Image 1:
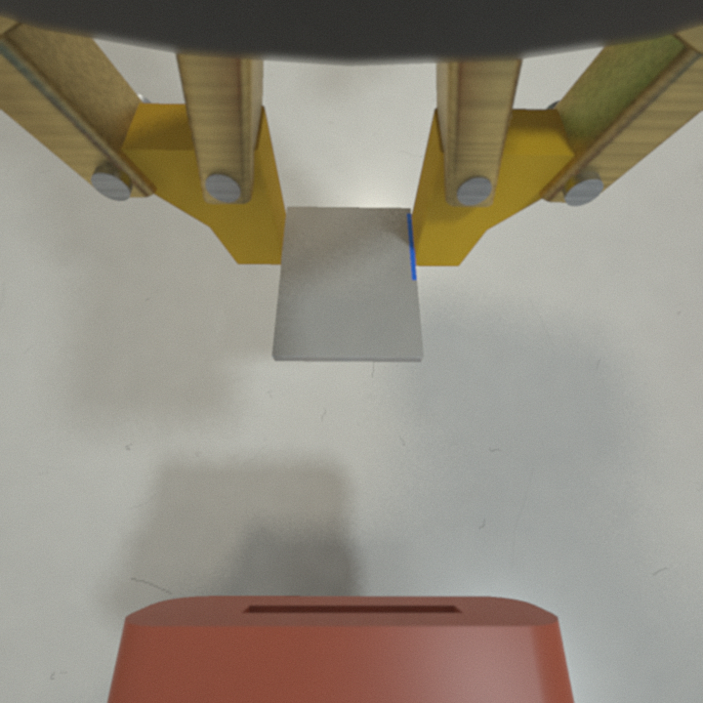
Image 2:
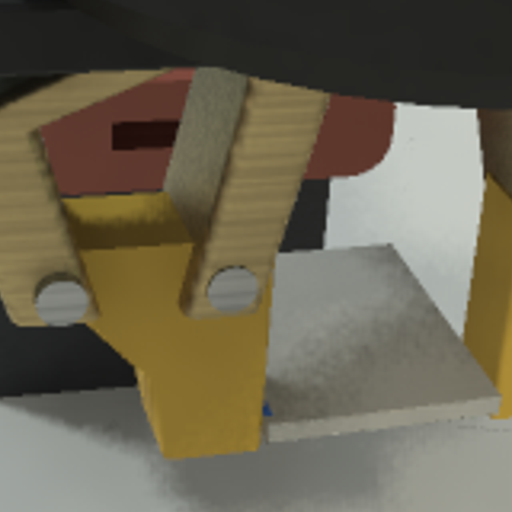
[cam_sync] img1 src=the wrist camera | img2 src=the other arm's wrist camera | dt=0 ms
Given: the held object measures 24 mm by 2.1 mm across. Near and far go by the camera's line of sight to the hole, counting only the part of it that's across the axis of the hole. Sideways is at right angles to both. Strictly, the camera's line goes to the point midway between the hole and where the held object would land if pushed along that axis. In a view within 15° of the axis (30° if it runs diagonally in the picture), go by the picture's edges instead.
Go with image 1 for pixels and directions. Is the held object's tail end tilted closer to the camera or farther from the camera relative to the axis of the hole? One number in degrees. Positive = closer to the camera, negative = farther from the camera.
0

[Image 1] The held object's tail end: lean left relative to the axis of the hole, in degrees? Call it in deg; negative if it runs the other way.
0
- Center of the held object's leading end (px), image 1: (347, 359)
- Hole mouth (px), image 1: (352, 609)
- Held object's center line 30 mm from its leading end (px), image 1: (348, 218)
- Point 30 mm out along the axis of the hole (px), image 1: (352, 377)
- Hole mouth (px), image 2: (210, 131)
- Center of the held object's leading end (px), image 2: (290, 259)
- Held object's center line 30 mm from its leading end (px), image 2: (380, 409)
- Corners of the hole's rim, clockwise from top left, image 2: (112, 122), (306, 112), (303, 139), (111, 150)
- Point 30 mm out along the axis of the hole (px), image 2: (275, 243)
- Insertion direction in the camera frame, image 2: [-0.31, -0.38, 0.87]
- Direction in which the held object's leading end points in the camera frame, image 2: [-0.31, -0.38, 0.87]
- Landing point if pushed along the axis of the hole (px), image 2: (215, 134)
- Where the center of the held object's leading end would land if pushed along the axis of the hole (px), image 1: (346, 608)

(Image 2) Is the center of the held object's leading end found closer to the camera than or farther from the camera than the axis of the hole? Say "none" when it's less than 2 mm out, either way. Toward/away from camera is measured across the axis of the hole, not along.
none

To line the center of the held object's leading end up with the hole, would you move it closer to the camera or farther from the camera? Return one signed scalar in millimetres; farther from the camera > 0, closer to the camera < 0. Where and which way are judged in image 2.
-0.8
